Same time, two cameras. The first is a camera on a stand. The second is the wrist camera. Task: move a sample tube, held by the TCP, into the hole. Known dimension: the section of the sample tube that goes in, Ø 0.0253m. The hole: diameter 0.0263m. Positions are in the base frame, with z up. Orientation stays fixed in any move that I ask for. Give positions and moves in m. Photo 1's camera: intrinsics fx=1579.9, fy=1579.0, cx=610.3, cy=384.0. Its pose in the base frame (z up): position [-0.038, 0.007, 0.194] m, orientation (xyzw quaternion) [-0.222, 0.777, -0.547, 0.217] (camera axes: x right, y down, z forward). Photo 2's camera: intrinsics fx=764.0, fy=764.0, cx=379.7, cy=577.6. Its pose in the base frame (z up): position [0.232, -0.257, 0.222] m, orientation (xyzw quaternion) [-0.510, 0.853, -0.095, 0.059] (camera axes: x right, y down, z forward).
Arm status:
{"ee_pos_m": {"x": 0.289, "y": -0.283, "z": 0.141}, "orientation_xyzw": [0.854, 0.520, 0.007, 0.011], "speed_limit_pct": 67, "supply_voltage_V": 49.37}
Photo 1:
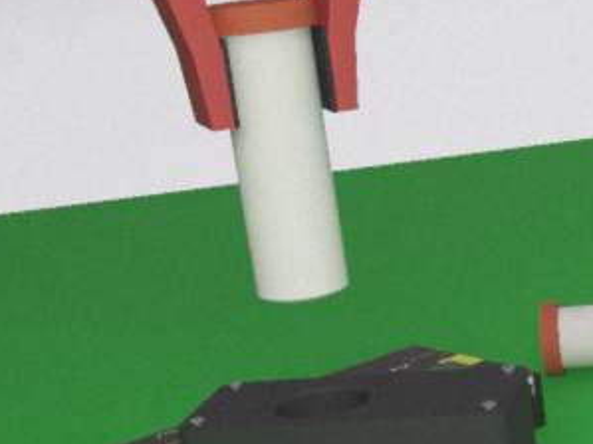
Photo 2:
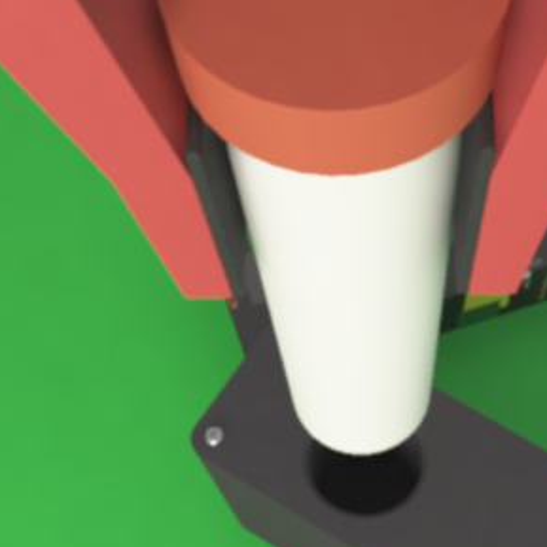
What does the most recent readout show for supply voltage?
49.37 V
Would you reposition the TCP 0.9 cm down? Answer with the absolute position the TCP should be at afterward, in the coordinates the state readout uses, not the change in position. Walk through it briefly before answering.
Now at {"x": 0.289, "y": -0.283, "z": 0.141}
Move by {"x": 0.000, "y": 0.000, "z": -0.009}
x: 0.289 + 0.000 = 0.289
y: -0.283 + 0.000 = -0.283
z: 0.141 - 0.009 = 0.132
So: {"x": 0.289, "y": -0.283, "z": 0.132}
